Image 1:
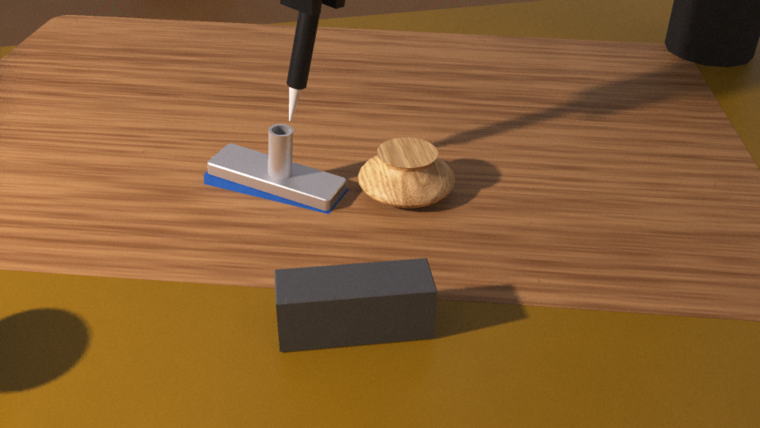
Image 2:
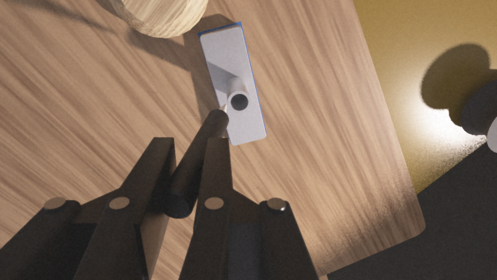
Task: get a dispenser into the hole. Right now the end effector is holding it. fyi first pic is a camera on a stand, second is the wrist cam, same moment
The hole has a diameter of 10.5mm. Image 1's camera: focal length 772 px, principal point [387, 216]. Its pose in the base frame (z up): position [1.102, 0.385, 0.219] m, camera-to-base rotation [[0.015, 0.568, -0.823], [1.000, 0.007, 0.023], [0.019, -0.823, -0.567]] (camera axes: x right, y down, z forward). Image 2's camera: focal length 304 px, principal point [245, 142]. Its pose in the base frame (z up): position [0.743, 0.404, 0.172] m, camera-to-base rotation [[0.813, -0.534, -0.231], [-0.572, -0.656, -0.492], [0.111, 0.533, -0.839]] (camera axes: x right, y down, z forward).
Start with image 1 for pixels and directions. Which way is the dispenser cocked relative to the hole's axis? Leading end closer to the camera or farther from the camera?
closer

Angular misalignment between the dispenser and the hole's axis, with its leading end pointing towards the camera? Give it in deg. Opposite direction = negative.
9

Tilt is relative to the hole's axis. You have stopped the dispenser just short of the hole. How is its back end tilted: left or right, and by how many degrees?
Right, 8°

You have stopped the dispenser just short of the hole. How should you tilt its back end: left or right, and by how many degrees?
Left, 8°

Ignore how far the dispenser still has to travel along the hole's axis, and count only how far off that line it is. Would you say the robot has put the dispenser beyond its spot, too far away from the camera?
Yes

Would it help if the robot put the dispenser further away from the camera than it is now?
No
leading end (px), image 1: [290, 120]
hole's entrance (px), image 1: [280, 130]
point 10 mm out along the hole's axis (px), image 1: [281, 114]
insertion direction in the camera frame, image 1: [-0.10, 0.80, 0.59]
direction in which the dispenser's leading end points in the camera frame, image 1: [-0.22, 0.87, 0.44]
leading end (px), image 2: [225, 105]
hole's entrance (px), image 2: [239, 102]
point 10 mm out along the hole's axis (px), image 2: [240, 108]
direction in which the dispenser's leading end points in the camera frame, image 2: [0.11, -0.45, 0.89]
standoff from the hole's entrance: 2.5 mm
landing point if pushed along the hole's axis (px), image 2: [225, 103]
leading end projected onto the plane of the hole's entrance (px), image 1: [289, 124]

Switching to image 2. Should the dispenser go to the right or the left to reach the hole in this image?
The right

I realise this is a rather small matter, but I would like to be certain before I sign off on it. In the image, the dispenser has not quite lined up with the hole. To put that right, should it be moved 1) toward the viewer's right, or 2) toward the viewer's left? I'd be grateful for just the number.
1
